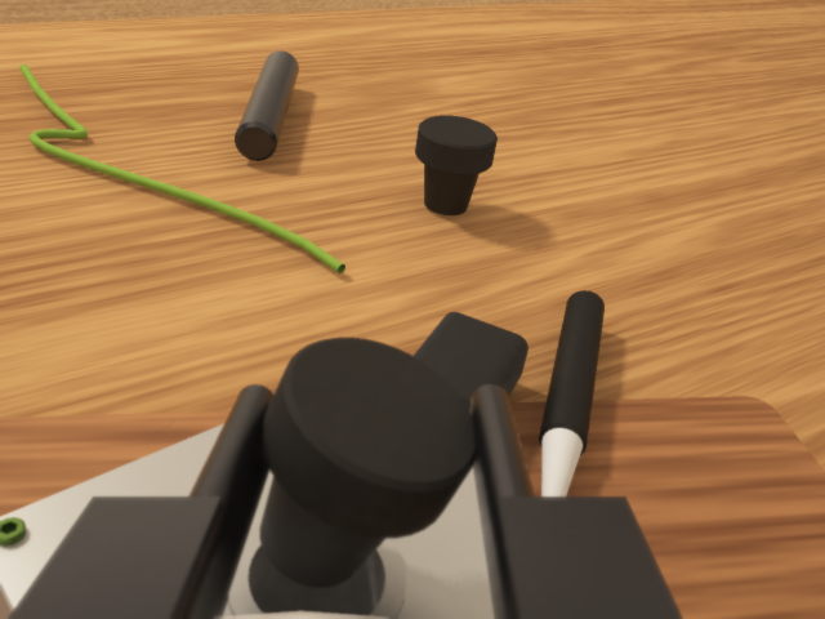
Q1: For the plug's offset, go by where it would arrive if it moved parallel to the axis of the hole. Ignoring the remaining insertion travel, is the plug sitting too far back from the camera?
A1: Yes.
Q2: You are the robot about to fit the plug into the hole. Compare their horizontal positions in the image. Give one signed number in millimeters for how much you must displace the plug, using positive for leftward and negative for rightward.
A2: -1.8 mm
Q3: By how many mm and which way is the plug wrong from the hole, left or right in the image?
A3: 1.8 mm left
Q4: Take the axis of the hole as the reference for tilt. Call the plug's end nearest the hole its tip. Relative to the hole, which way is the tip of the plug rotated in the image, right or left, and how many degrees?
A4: Left, 16 degrees
